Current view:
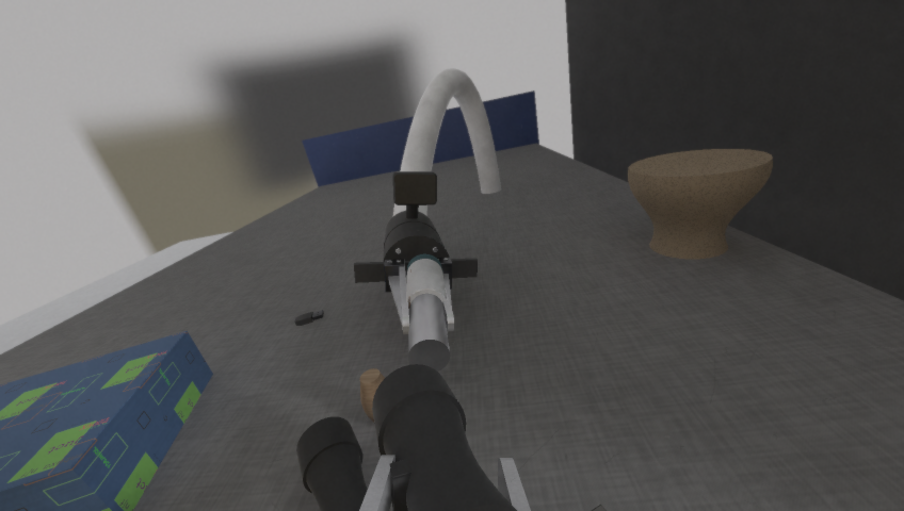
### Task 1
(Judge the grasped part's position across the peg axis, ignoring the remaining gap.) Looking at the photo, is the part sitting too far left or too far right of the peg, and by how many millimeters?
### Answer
Too far left, 9.2 mm

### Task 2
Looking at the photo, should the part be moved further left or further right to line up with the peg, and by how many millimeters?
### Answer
Further right, 9.2 mm

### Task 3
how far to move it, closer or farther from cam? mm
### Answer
farther, 3.0 mm

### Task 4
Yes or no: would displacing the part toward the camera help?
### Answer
No

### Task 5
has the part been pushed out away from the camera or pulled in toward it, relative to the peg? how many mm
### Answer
pulled in toward the camera, 3.0 mm

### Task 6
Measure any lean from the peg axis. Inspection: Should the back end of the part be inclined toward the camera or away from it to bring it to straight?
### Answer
The back end should be inclined 15° away from the camera.

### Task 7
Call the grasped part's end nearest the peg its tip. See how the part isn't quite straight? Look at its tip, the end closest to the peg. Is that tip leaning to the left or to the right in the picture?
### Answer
Left

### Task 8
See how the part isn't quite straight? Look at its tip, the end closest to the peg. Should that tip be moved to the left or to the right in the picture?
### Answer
Right

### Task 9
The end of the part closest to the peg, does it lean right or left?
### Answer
It leans left.
